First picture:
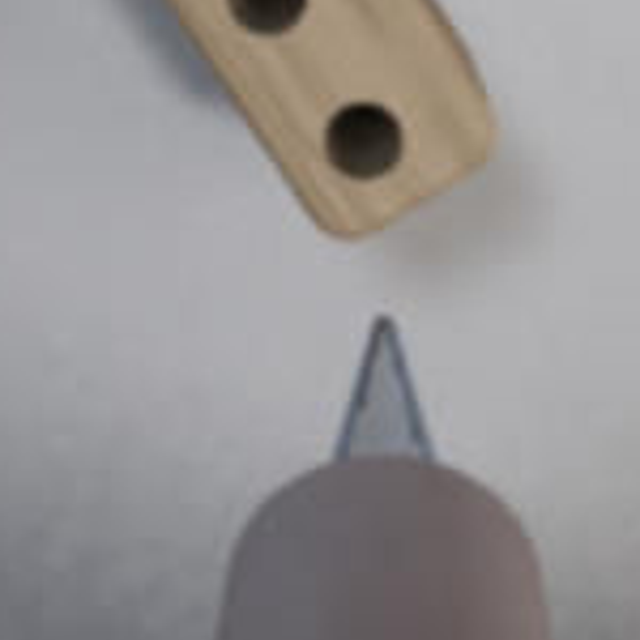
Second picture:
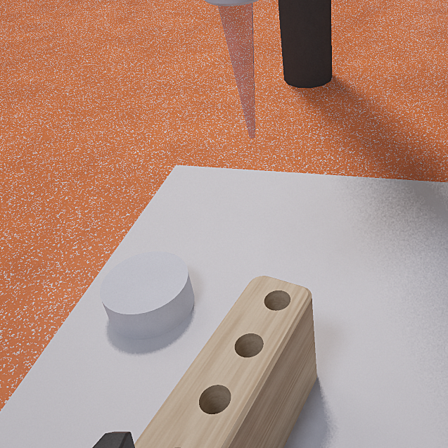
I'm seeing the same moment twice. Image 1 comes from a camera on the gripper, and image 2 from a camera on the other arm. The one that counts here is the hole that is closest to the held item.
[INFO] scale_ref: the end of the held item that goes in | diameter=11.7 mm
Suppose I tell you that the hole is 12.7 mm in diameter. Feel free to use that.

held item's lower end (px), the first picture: x=384, y=326
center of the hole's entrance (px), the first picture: x=363, y=141
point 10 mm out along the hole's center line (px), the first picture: x=362, y=155
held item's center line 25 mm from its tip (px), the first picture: x=384, y=426
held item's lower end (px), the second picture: x=252, y=137
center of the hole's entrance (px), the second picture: x=277, y=300
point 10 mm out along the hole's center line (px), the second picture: x=275, y=285
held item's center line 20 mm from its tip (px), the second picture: x=246, y=88
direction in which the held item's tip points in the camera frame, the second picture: [0.03, 0.82, 0.57]
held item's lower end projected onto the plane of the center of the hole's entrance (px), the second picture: x=272, y=296
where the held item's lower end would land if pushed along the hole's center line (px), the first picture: x=384, y=137
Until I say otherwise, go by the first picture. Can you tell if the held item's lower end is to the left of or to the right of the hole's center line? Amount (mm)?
3.2 mm right
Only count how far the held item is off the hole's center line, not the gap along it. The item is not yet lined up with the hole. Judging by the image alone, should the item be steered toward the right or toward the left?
Toward the left
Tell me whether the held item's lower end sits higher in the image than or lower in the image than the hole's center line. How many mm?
0.7 mm higher
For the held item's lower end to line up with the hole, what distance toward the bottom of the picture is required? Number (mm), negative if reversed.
0.7
